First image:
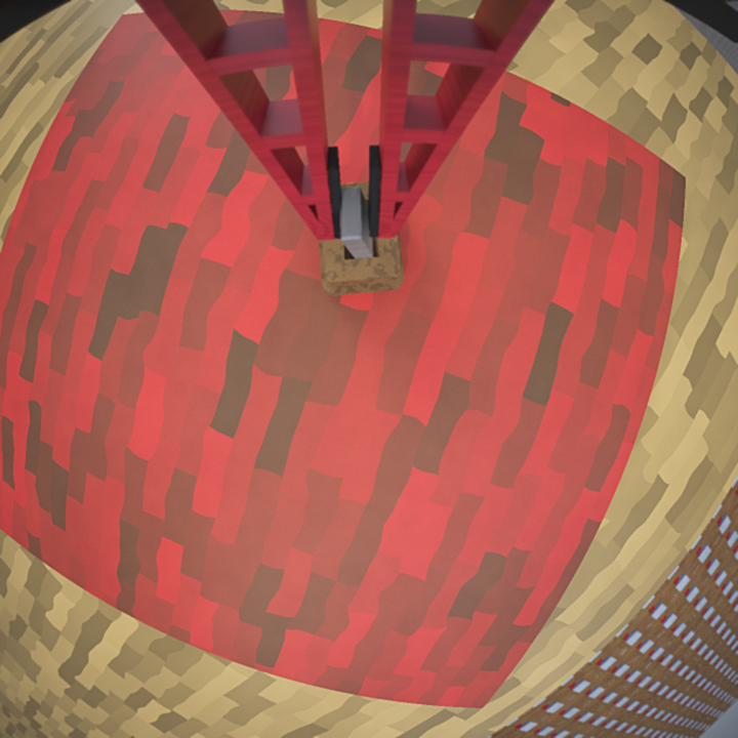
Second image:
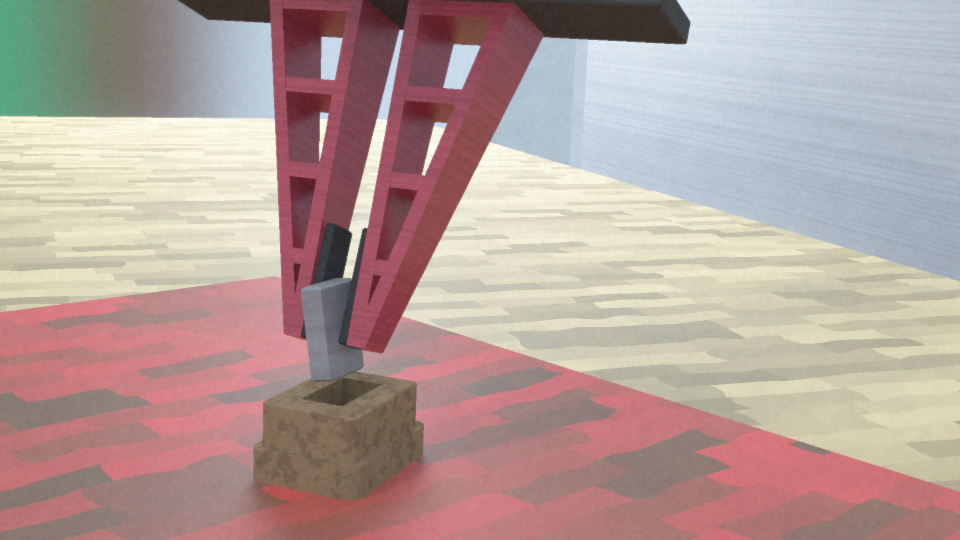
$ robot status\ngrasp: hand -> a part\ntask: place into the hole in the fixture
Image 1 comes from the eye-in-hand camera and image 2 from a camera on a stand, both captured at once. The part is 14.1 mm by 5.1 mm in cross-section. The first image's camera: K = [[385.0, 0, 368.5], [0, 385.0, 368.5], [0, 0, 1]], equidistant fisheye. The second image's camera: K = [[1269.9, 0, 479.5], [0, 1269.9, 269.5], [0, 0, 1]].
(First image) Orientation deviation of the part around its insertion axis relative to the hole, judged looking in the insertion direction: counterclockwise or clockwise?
clockwise

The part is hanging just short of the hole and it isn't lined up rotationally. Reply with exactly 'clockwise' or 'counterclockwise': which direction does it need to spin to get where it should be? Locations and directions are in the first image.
counterclockwise

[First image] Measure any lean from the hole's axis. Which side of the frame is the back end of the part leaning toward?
Left

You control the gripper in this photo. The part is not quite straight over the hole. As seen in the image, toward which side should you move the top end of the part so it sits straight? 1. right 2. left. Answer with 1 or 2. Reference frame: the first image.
1

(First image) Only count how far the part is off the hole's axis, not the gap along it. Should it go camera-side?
No.

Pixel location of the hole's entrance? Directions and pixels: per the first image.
[359, 228]

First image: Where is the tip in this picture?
[363, 236]

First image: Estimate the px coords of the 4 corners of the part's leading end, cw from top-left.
[357, 217], [369, 216], [370, 256], [358, 257]

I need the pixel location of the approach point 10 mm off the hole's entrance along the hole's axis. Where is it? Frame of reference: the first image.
[359, 218]

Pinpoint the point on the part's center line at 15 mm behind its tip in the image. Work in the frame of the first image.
[354, 220]

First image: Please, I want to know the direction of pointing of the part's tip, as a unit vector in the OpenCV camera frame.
[0.15, -0.05, 0.99]

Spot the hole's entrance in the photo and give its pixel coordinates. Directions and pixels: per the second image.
[342, 391]

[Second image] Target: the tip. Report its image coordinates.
[338, 375]

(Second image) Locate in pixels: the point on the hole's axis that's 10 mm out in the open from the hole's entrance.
[343, 349]

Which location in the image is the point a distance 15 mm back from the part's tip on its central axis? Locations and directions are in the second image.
[330, 310]

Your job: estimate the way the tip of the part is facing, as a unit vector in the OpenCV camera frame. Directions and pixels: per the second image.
[0.10, 0.99, 0.11]

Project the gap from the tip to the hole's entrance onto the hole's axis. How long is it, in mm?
4.9 mm

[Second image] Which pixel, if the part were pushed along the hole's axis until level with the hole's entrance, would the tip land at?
[338, 396]

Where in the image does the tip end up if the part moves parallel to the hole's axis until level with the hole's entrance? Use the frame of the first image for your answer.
[363, 240]
